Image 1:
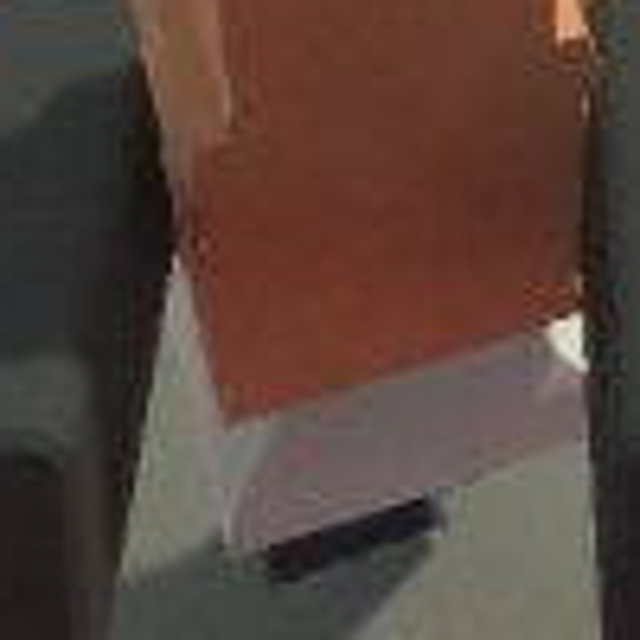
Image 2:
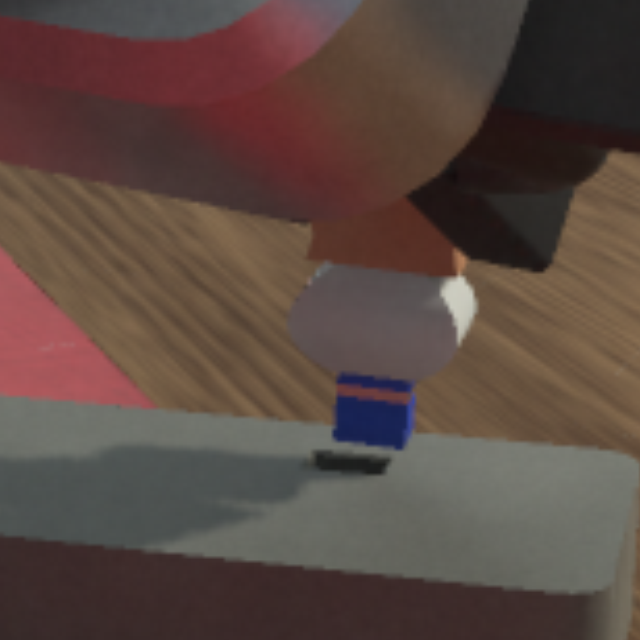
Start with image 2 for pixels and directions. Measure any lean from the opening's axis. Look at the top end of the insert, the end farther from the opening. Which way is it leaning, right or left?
Right
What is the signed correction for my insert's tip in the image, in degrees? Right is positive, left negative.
3°
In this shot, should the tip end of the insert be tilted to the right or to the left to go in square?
It should be tilted to the right.
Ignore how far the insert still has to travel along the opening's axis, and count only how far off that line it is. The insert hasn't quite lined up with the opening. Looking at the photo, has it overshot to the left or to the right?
It has overshot to the right.
